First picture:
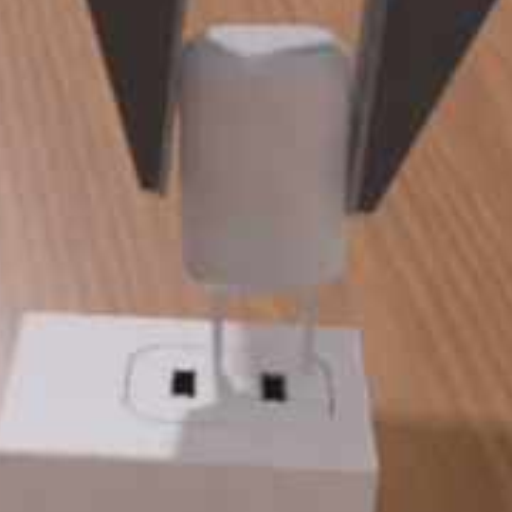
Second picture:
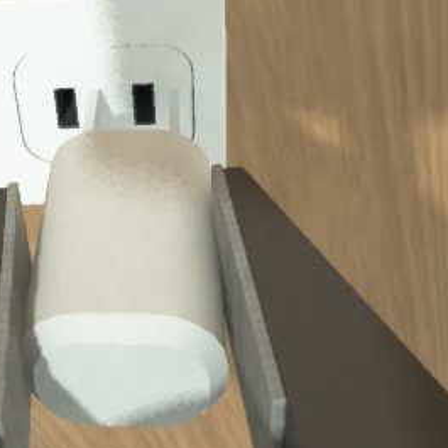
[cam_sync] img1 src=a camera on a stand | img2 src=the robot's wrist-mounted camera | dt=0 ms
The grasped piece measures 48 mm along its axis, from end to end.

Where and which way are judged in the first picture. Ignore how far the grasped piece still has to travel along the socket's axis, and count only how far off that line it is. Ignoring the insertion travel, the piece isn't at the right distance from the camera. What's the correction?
Bring it closer to the camera.

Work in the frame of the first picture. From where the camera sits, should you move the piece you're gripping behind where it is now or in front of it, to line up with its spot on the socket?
In front

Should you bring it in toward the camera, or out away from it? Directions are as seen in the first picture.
In toward the camera

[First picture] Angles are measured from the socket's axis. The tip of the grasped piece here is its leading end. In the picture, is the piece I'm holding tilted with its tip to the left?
No

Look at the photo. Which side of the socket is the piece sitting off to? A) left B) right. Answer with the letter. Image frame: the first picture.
B

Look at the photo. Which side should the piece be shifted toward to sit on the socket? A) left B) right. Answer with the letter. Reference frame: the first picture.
A

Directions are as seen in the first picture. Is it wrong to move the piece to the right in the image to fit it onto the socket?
Yes
